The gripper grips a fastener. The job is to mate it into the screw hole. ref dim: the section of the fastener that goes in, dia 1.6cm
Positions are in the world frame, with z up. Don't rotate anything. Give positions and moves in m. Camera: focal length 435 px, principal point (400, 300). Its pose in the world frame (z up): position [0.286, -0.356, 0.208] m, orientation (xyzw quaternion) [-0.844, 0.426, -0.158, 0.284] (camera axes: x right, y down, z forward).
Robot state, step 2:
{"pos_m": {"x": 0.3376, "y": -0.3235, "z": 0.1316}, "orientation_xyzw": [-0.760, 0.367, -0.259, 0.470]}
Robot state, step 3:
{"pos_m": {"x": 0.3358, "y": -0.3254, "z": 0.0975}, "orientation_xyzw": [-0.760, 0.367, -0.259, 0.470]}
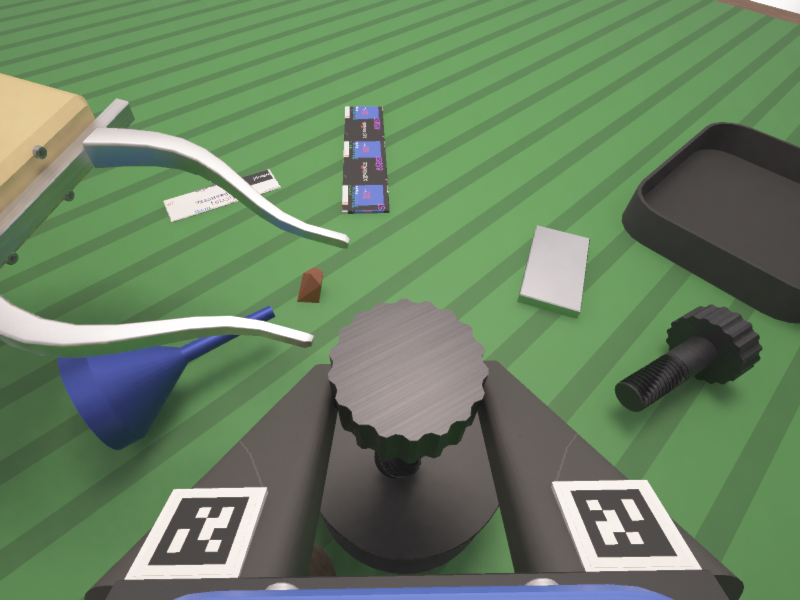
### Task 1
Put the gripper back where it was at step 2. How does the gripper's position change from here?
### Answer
{"x": 0.0018, "y": 0.0019, "z": 0.0341}
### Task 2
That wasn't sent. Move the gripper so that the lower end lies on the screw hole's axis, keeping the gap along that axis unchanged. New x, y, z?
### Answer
{"x": 0.3367, "y": -0.3226, "z": 0.0975}
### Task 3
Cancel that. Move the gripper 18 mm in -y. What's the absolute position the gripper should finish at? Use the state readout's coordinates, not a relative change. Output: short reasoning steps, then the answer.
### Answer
Now at {"x": 0.3358, "y": -0.3254, "z": 0.0975}
Move by {"x": 0.0000, "y": -0.0180, "z": 0.0000}
x: 0.3358 + 0.0000 = 0.3358
y: -0.3254 - 0.0180 = -0.3434
z: 0.0975 + 0.0000 = 0.0975
Answer: {"x": 0.3358, "y": -0.3434, "z": 0.0975}
